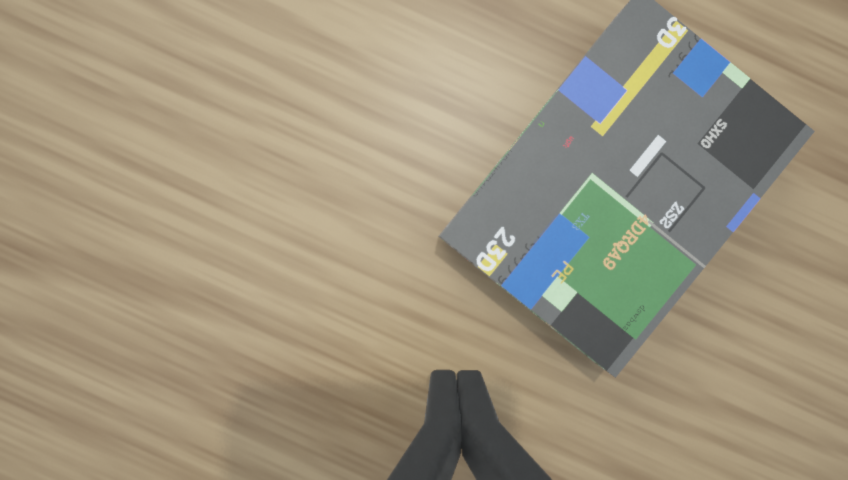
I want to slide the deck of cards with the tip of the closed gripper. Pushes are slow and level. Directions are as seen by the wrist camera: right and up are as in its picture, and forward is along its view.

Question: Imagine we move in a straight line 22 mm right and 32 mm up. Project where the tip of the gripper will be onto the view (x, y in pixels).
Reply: (534, 274)

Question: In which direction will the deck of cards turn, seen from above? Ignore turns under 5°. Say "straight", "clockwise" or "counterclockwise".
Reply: straight
